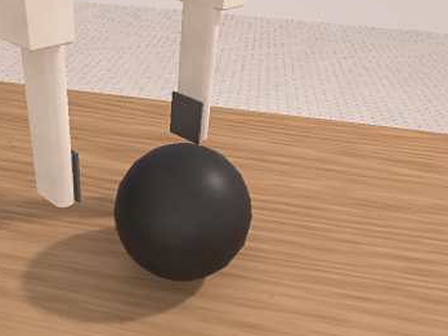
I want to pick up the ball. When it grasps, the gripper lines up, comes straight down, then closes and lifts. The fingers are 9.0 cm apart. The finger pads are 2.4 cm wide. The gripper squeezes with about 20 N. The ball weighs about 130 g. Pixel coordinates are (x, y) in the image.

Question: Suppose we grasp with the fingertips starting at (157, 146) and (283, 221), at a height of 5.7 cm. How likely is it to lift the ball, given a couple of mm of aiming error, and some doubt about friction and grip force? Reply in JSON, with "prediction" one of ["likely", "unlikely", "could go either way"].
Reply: {"prediction": "could go either way"}
